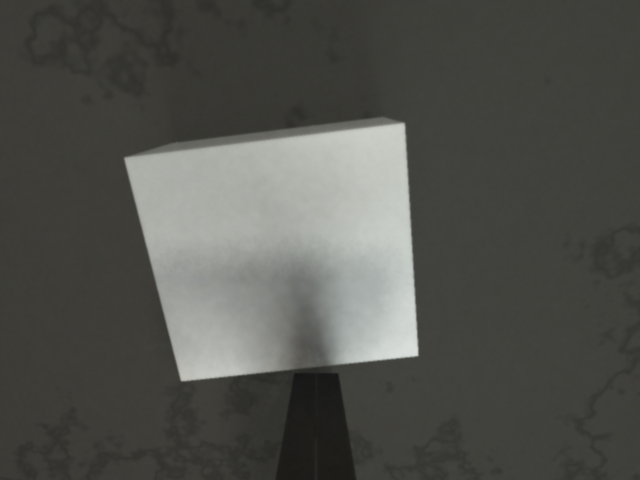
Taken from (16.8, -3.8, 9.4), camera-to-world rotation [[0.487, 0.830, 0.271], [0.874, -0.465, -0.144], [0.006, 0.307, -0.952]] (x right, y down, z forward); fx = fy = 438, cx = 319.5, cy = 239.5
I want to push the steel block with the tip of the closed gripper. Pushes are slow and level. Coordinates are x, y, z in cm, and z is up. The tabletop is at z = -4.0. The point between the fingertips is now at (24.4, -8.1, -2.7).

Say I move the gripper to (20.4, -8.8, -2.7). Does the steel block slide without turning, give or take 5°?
No
